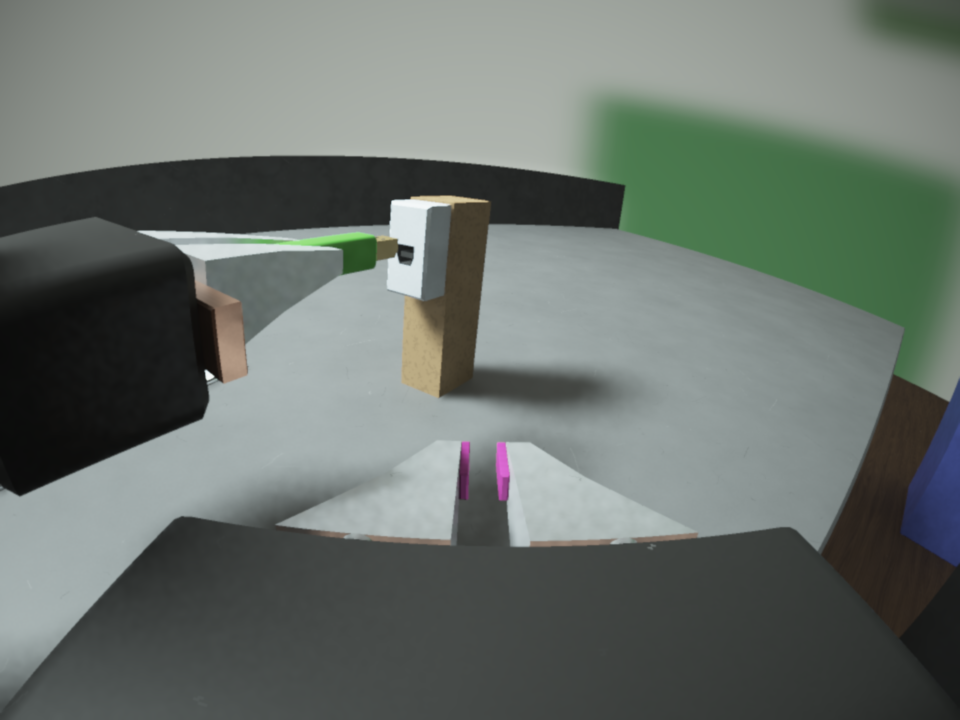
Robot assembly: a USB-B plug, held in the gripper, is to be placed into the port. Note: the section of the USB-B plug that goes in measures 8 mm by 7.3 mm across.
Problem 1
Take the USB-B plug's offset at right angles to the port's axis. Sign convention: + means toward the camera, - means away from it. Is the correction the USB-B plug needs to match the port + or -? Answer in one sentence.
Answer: The correction is -.
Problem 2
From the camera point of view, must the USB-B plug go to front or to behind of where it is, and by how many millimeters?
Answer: To behind, 10.7 mm
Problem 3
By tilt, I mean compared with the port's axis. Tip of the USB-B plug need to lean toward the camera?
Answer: No
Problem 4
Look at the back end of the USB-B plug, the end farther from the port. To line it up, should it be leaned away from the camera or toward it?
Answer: Toward it
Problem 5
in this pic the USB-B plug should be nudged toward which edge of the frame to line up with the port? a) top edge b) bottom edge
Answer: b
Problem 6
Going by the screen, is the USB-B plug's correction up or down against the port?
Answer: The correction is down on the screen.
